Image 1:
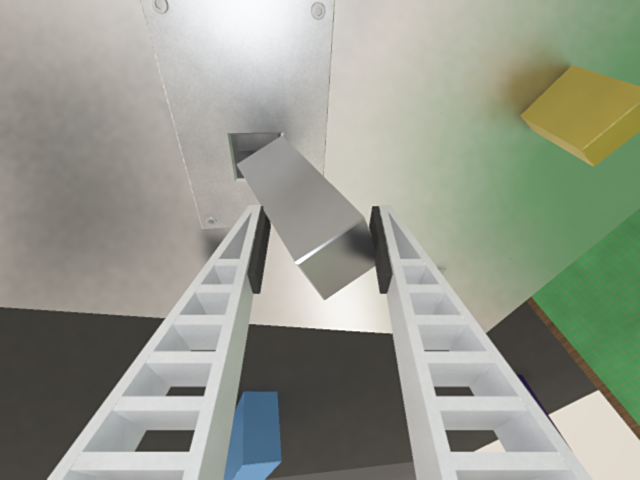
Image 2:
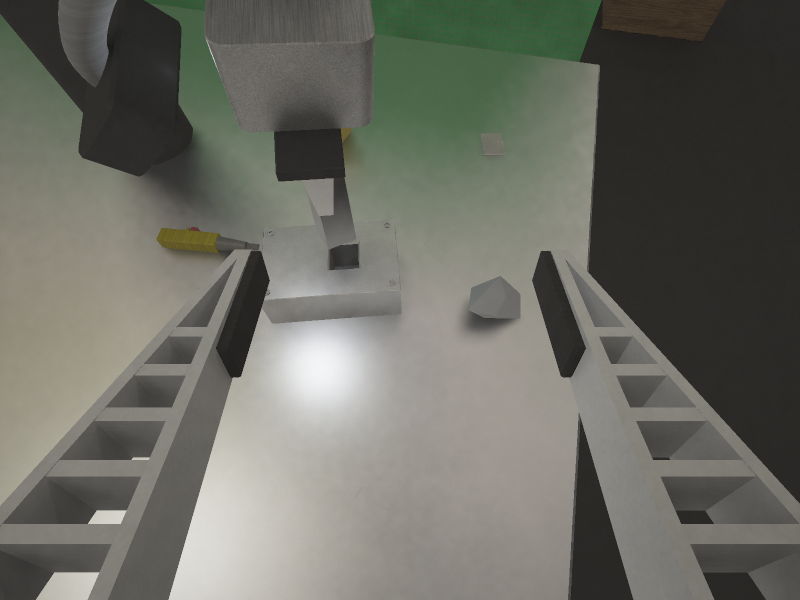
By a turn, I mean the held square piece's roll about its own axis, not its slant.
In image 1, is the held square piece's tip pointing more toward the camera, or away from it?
Away
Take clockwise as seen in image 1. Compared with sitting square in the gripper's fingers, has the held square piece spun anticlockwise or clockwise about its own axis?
Anticlockwise
